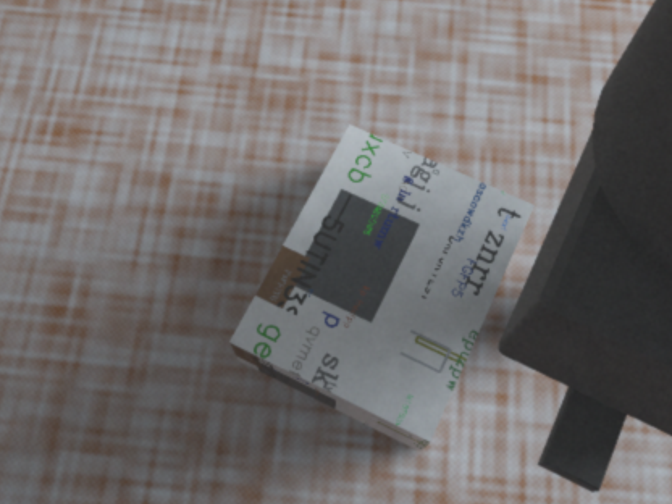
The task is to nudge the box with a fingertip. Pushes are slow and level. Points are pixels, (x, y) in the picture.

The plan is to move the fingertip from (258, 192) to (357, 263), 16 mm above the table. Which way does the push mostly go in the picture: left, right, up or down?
right

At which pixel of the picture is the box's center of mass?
(384, 284)

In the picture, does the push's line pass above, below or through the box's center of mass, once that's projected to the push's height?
Through it

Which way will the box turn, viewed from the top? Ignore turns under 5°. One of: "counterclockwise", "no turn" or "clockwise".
no turn
